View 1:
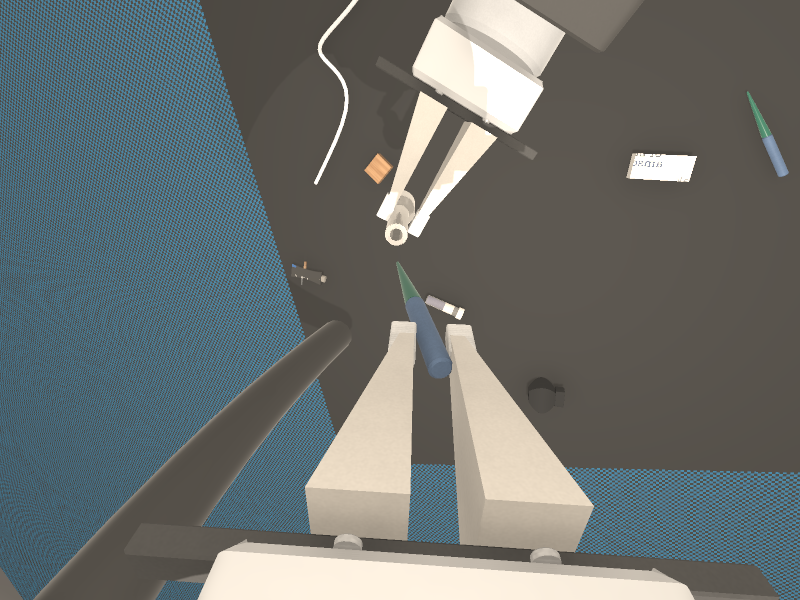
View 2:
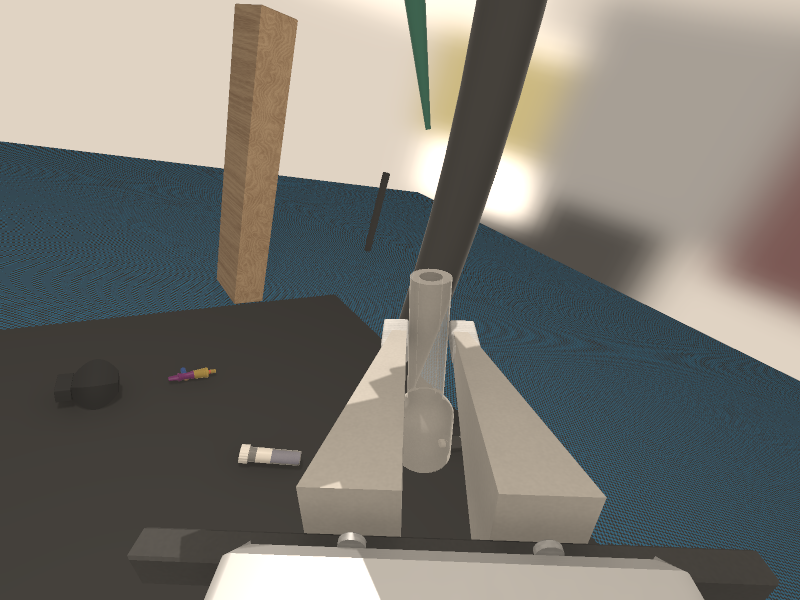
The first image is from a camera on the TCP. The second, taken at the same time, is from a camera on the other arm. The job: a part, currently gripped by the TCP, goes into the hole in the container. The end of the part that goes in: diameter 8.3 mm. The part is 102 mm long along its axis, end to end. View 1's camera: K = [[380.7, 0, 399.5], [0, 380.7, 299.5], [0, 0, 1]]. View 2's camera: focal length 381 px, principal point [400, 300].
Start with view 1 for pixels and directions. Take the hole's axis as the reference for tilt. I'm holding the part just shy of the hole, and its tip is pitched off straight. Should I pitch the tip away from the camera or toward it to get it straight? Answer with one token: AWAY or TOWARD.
TOWARD
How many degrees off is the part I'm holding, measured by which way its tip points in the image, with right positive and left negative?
-10°
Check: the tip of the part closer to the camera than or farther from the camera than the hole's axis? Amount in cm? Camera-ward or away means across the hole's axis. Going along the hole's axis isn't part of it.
0.07 cm farther
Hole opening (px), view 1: [396, 234]
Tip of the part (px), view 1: [397, 262]
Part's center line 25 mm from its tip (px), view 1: [404, 279]
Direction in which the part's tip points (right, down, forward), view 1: [-0.15, -0.44, 0.89]
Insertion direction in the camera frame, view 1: [0.04, -0.46, 0.89]
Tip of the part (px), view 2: [428, 129]
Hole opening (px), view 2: [431, 276]
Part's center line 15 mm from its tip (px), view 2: [422, 73]
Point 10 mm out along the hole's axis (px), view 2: [432, 250]
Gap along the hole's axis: 4.92 cm
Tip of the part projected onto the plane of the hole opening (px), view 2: [422, 276]
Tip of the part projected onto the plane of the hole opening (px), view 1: [400, 236]
